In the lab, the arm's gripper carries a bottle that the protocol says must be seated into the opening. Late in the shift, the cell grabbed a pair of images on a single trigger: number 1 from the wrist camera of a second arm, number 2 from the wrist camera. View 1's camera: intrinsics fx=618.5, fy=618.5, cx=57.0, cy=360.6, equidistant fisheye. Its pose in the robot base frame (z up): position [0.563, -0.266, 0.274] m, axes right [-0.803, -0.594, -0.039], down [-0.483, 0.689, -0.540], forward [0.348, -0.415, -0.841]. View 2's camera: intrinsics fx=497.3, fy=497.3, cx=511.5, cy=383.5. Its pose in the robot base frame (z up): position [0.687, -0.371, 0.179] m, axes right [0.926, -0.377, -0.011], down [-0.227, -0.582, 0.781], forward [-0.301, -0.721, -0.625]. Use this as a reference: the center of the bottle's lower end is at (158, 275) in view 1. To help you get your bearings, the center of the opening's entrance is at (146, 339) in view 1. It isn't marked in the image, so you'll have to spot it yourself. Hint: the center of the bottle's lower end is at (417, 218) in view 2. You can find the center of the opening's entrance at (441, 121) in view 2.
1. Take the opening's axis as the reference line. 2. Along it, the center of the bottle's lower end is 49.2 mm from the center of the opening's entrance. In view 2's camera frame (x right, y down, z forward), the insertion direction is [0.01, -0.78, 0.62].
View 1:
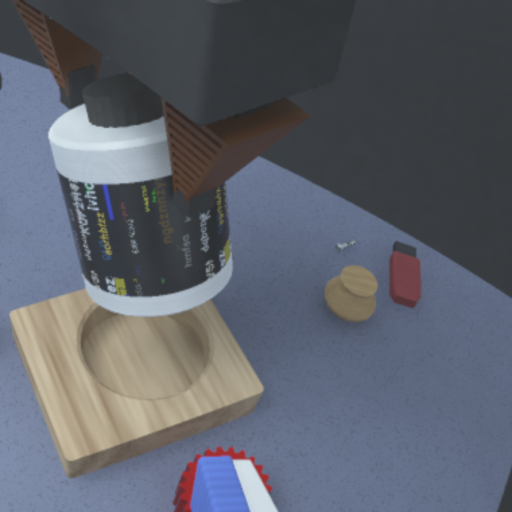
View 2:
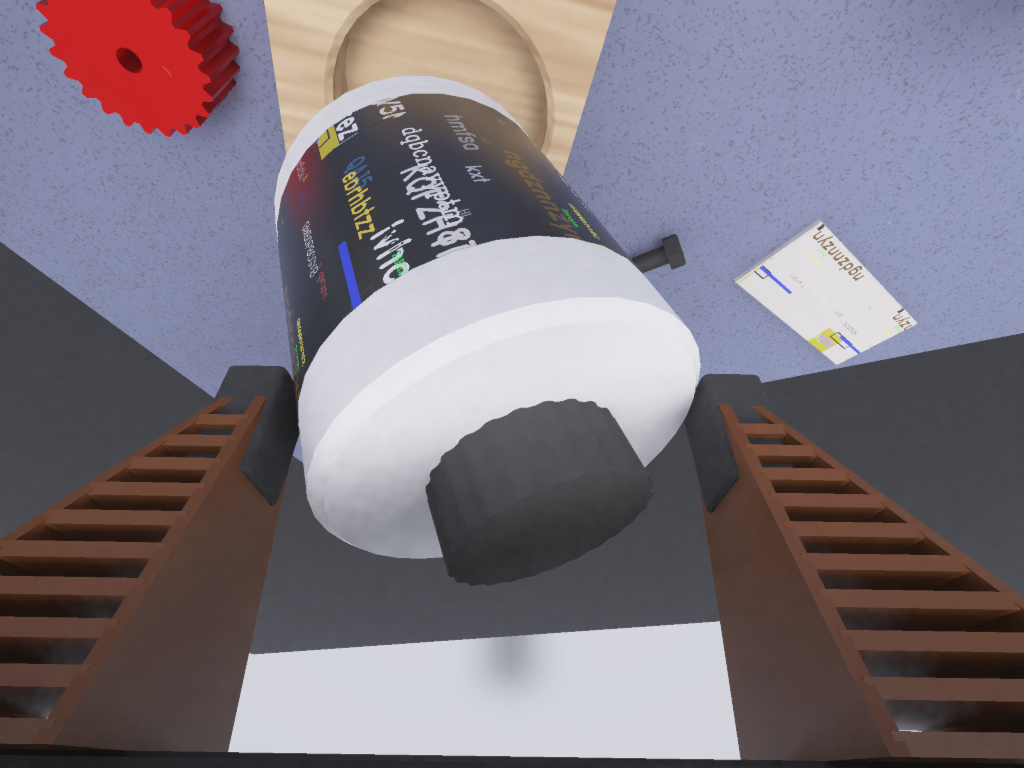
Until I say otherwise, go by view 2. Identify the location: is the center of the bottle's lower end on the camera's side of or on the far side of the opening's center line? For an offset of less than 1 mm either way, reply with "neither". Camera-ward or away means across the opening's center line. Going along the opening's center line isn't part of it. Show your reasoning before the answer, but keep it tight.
View 2: leading end at (417, 218), opening at (441, 121)
View 1: leading end at (158, 275), opening at (146, 339)
Let g be the gap along the axis, d the offset away from view 2's camera, and s the offset to the right in view 2
s ≈ -0.5 mm
In view 2 it looks 22.2 mm out along the axis: 0.42 g + 0.91 d = 22.2
In view 1 it looks 28.5 mm out along the axis: 0.57 g + 0.33 d + 0.75 s = 28.5
Solving: g = 49.9 mm, d = 1.4 mm
Final answer: far side
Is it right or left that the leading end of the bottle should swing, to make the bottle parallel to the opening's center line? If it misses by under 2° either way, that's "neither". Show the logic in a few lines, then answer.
Leading end at (417, 218)
50 mm back along its center line: (479, 360)
If it were straight, that would be at (382, 373)
The difference has a component of 90.3 px right
At about 5.43 px/mm, that's 90.3 / 5.43 = 16.6 mm
Its back end leans asin(16.6 / 50) = 19° that way, so its leading end points left
Final answer: right
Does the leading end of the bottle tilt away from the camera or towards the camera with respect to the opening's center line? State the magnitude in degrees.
away, 7°
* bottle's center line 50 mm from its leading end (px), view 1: (141, 169)
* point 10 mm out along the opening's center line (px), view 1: (147, 327)
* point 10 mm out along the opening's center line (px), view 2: (438, 137)
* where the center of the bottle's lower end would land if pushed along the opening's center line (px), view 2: (438, 126)
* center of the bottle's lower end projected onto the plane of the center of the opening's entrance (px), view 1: (149, 339)
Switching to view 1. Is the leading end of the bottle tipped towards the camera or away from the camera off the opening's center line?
towards
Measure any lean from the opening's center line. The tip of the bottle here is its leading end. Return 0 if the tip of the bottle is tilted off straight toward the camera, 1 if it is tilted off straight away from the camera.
0
